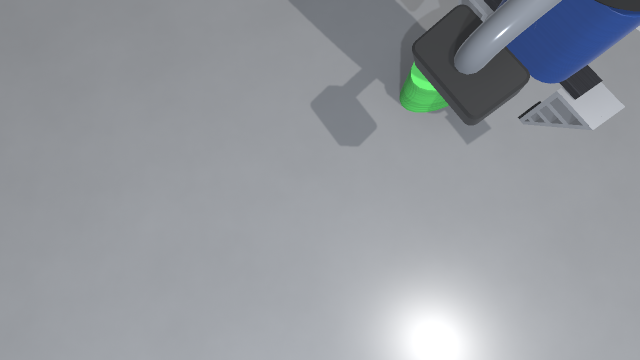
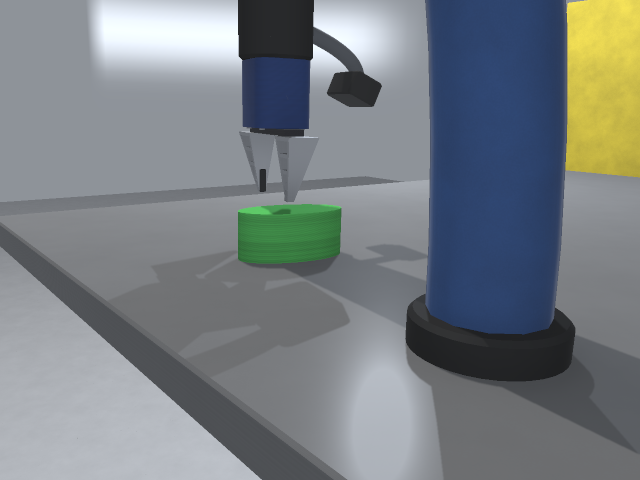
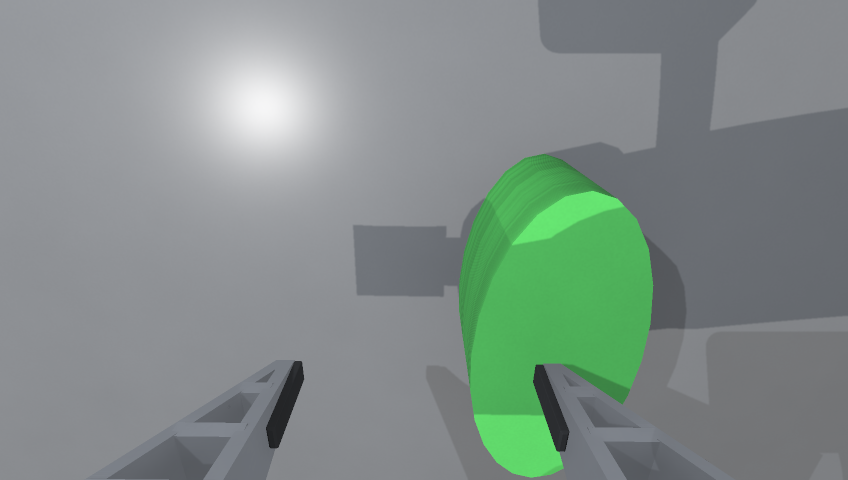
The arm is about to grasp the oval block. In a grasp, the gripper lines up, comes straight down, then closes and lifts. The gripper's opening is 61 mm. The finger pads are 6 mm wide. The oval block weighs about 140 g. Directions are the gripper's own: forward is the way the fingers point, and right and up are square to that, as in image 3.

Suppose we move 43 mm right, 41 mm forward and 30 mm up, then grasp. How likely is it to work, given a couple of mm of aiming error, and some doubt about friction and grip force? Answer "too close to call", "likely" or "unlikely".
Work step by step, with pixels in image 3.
Open fingertips: (458, 213) and (643, 216)
Their height above the table: 7 mm
Way in: clear.
The fingers overlap it by 35 mm from their tips.
Width at the pads: 38 mm
Once gripped, the pads press on it about 10° from head-on.
Weight: about 140 g
Center of mass: (537, 315), 30 mm horizontally from the middle of where it's gripped
The pads can hold that.
Answer: likely

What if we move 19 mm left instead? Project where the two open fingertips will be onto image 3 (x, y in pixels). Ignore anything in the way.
(230, 369) and (460, 372)
